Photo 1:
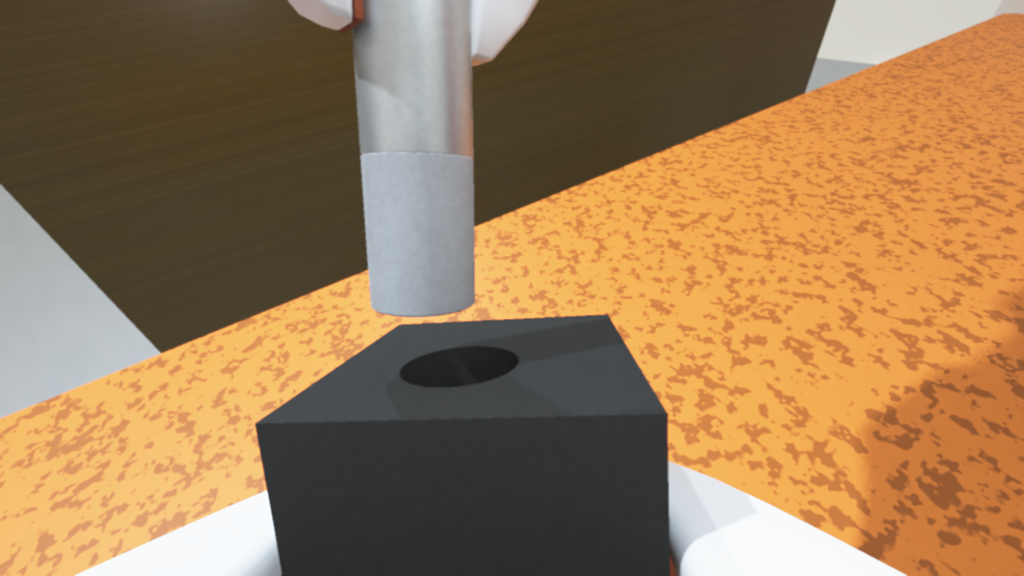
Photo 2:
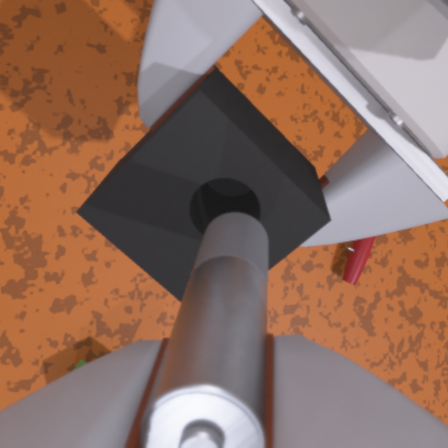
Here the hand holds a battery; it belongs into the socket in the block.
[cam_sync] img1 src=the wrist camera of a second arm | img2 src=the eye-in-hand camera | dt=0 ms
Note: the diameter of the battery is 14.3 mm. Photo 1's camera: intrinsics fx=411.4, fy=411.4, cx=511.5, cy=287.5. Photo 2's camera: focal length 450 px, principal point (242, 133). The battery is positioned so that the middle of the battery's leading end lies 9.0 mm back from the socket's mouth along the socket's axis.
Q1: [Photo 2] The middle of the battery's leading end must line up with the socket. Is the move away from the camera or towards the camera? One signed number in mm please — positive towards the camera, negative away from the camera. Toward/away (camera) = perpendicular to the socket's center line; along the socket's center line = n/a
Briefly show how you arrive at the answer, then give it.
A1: Photo 2: tip at (235, 242), socket at (224, 210)
Photo 1: tip at (424, 304), socket at (460, 364)
Let g be the gap along the axis, d the offset away from photo 2's camera, and s the offset to the right in photo 2
s ≈ 3.4 mm
In photo 2 it looks 6.3 mm out along the axis: 0.47 g + 0.88 d - 0.03 s = 6.3
In photo 1 it looks 8.8 mm out along the axis: 0.95 g + 0.29 d - 0.13 s = 8.8
Solving: g = 9.0 mm, d = 2.5 mm
Final answer: +2.5

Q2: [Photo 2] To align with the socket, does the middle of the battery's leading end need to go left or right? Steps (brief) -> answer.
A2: Tip at (235, 242), socket at (224, 210)
Gap along the axis ≈ 9.0 mm
Pushed straight in, it lands at (237, 222)
Its miss has a component of 14.4 px right
Scale that way ≈ 4.2 px/mm
Offset = 14.4 / 4.2 = 3.4 mm
Final answer: Left

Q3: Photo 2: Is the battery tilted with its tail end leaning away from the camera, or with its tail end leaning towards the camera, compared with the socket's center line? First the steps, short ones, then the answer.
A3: If it were straight, the battery would be seen about 31° from end-on
It's seen about 26° from end-on
Its tail end leans 31 - 26 = 5° towards the camera, so its tip points away from the camera
Final answer: Towards

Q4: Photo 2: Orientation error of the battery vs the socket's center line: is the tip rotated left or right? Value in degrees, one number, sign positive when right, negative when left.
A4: +2
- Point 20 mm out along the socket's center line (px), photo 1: (446, 223)
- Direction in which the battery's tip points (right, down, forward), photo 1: [-0.01, 0.98, 0.21]
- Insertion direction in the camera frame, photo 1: [0.07, 0.99, 0.15]
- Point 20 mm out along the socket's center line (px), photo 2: (217, 258)
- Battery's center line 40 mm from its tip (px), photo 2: (212, 376)
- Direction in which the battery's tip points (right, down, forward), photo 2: [0.06, -0.21, 0.98]
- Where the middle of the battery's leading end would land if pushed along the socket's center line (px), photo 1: (430, 365)
